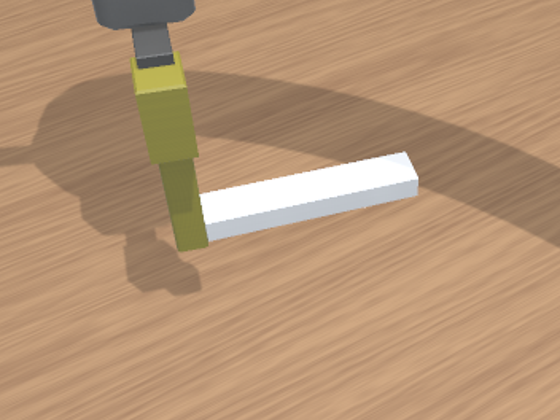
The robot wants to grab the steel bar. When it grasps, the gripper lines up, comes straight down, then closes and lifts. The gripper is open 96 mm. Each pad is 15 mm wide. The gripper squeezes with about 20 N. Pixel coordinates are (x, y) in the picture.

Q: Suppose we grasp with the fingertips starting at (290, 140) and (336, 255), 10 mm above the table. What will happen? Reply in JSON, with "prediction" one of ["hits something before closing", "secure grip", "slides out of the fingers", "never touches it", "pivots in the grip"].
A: {"prediction": "secure grip"}
